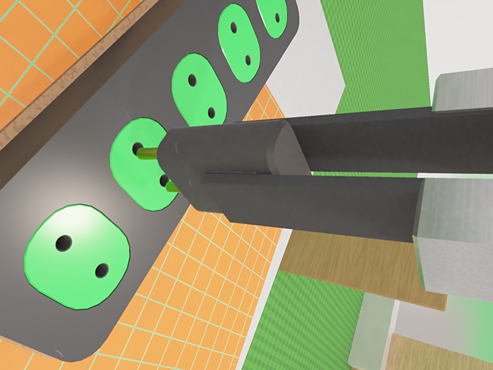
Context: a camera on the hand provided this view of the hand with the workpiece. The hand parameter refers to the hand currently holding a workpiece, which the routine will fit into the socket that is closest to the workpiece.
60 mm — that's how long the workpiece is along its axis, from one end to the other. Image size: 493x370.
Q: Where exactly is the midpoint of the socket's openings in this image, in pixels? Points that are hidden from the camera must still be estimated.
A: (151, 165)

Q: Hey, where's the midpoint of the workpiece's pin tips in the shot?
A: (155, 171)

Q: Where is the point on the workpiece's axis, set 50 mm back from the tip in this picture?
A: (267, 173)

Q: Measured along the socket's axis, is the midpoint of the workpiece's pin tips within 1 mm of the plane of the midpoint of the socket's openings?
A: no

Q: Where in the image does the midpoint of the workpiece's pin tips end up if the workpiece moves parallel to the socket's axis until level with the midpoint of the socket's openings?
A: (142, 169)

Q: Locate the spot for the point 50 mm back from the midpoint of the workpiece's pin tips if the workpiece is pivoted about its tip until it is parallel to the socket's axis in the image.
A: (265, 180)

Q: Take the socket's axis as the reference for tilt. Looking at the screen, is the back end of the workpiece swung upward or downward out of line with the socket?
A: upward

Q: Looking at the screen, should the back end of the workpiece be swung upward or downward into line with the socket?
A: downward

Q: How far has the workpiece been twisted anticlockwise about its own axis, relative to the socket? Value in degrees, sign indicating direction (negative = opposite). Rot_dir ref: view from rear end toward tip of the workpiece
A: 0.0

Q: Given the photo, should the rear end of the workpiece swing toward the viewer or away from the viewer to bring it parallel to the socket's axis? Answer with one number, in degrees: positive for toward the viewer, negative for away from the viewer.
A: 1.0

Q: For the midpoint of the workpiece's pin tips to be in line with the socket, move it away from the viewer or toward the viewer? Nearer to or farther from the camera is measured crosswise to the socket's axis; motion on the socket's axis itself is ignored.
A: away

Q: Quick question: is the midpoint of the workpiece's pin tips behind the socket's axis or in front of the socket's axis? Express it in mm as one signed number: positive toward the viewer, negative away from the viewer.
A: 5
